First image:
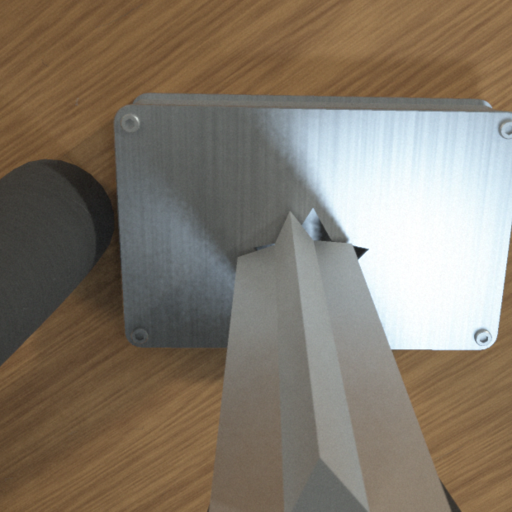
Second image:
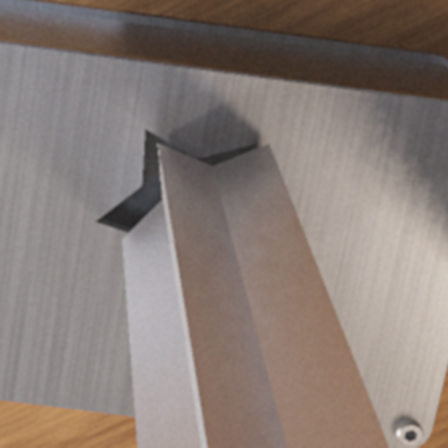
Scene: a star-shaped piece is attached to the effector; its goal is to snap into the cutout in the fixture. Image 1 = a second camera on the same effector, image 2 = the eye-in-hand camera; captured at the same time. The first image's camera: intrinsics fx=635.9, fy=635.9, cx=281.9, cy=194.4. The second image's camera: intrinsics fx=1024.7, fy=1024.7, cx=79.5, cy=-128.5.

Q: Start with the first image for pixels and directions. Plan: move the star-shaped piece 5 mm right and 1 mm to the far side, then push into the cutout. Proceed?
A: Not yet. Turn the star-shaped piece 8.0 degrees clockwise, as seen from its back end. Then make that move, and push it straight in.
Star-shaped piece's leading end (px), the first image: [296, 267]
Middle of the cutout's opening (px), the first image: [310, 265]
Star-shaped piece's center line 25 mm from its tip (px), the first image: [300, 301]
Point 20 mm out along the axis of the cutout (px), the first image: [315, 291]
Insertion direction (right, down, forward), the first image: [-0.03, -0.28, 0.96]
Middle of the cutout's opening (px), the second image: [188, 206]
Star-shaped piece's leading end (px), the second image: [211, 213]
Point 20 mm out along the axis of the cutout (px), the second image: [199, 261]
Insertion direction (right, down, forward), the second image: [0.00, -0.20, 0.98]
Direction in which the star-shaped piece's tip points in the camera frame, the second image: [0.00, -0.20, 0.98]
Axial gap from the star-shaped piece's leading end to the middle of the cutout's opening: 2 mm
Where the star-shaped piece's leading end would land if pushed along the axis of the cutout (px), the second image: [210, 209]
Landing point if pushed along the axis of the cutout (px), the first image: [296, 265]
